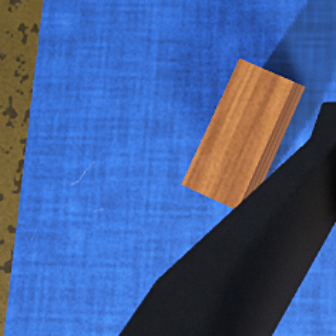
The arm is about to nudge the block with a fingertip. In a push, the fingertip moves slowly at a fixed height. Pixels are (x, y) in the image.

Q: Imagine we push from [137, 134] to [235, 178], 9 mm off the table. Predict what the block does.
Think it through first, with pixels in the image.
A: In the image, it goes mostly right.
The center of mass is at [251, 129]. Projected to the push's height, it's at [256, 128].
The push's line passes below the center of mass.
Pushing right, below the center of mass, turns it counterclockwise.
Answer: It slides, and turns counterclockwise by about 45° (seen from above).
